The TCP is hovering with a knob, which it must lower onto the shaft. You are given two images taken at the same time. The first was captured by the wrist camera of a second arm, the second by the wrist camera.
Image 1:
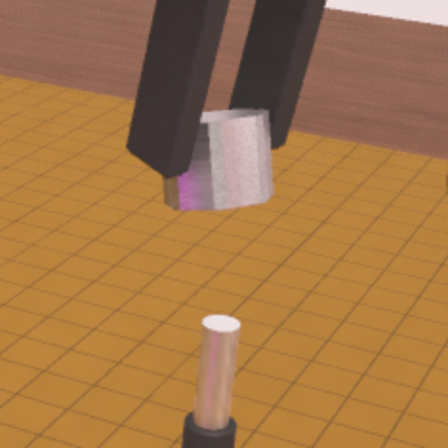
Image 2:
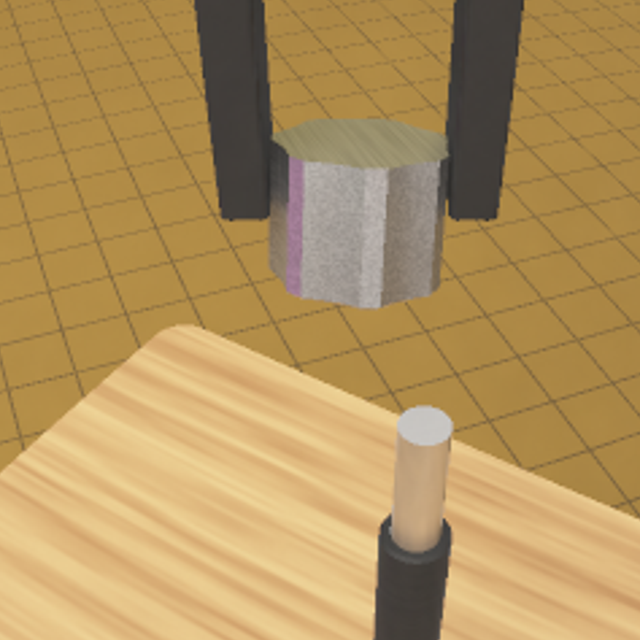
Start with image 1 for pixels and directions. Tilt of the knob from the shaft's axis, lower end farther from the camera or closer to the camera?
Closer

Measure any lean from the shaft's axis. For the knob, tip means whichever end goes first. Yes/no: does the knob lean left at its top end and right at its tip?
yes

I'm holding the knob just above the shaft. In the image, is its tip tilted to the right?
Yes

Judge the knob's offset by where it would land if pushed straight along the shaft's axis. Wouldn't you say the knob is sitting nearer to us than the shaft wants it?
Yes

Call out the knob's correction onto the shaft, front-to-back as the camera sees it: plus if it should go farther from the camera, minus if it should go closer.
+12 mm
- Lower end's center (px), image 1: (219, 202)
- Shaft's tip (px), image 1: (221, 323)
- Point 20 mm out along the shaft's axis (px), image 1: (230, 239)
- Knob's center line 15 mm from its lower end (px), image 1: (213, 127)
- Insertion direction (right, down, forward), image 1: [-0.05, 0.89, 0.46]
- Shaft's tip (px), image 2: (425, 425)
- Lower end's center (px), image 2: (356, 273)
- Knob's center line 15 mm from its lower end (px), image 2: (361, 159)
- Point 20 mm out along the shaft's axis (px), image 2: (433, 322)
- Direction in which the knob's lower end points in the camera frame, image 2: [-0.04, 0.90, 0.43]
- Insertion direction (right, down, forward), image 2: [-0.02, 0.76, 0.65]
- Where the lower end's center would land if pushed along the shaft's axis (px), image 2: (352, 451)
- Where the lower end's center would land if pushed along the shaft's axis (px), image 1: (204, 345)
